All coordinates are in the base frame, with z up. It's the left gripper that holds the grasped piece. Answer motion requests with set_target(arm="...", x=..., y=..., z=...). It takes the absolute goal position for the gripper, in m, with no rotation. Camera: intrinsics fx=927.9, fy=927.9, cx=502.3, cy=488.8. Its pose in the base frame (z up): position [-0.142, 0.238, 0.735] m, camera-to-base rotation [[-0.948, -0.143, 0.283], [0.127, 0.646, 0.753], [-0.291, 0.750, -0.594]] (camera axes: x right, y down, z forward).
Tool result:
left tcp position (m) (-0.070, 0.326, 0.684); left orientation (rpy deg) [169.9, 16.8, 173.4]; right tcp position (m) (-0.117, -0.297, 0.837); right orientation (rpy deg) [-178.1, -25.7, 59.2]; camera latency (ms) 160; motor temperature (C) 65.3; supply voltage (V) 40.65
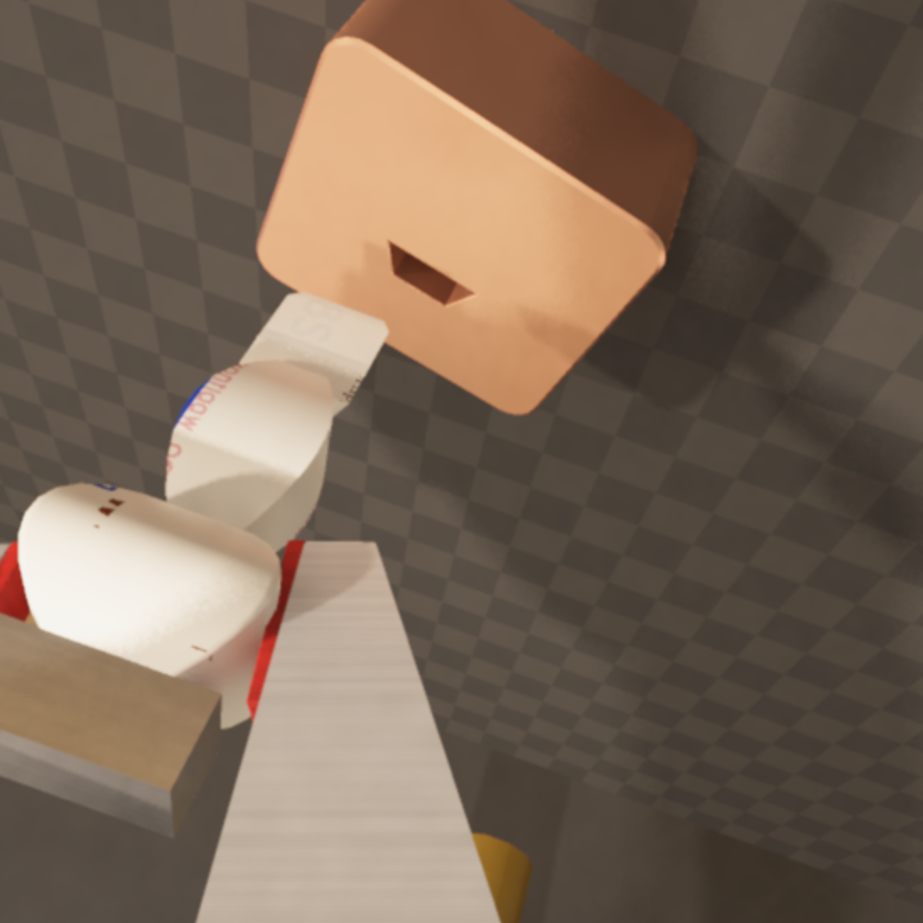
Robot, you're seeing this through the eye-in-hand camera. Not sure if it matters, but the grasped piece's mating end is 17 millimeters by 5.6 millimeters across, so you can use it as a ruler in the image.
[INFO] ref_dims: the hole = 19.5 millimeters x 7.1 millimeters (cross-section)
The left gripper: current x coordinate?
-0.070 m
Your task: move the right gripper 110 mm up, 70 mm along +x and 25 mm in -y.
set_target(arm="right", x=-0.047, y=-0.322, z=0.947)
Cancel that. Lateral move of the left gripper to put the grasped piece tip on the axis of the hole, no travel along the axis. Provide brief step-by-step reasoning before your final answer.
Now at (-0.070, 0.326, 0.684)
Move by (-0.001, 0.015, 0.000)
x: -0.070 - 0.001 = -0.071
y: 0.326 + 0.015 = 0.341
z: 0.684 + 0.000 = 0.684
Answer: set_target(arm="left", x=-0.071, y=0.341, z=0.684)
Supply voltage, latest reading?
40.65 V
